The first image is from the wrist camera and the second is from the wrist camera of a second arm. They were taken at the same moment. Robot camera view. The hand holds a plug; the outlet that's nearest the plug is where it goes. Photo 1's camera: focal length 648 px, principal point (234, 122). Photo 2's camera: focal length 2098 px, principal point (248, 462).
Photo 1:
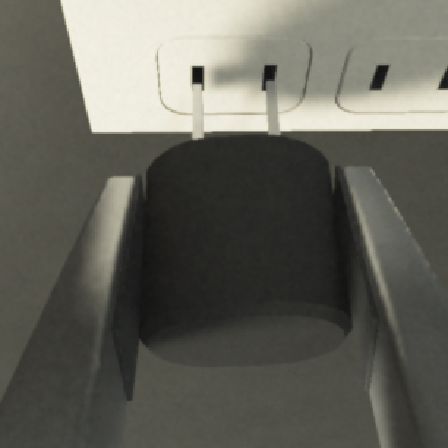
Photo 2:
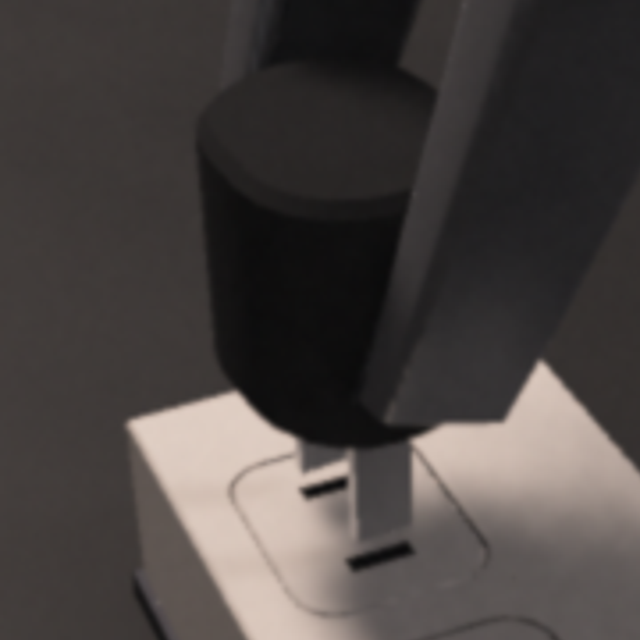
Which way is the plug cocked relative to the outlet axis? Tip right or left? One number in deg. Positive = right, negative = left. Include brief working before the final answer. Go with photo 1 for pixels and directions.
Tip at (234, 92)
30 mm back along its center line: (241, 251)
If it were straight, that would be at (241, 251)
The difference has a component of 0.0 px left
At about 6.76 px/mm, that's 0.0 / 6.76 = 0.0 mm
Its rear end leans asin(0.0 / 30) = 0° that way
Answer: 0
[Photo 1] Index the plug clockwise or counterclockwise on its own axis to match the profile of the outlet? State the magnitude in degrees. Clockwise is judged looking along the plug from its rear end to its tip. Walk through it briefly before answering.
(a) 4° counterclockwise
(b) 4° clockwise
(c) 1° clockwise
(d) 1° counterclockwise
Across its tip, its midline runs from (193, 94) to (274, 90)
Matched to the outlet, that would run from (193, 92) to (274, 92)
So it's rolled about 4° counterclockwise
Answer: b
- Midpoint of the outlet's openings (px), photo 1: (233, 78)
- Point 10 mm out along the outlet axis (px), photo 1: (235, 123)
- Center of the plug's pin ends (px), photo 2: (353, 497)
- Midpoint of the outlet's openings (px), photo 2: (356, 520)
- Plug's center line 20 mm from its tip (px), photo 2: (347, 338)
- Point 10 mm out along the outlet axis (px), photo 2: (352, 444)
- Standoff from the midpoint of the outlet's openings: 3.1 mm
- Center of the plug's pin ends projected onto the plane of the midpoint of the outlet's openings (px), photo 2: (354, 520)
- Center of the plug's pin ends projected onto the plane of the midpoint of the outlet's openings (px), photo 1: (233, 78)
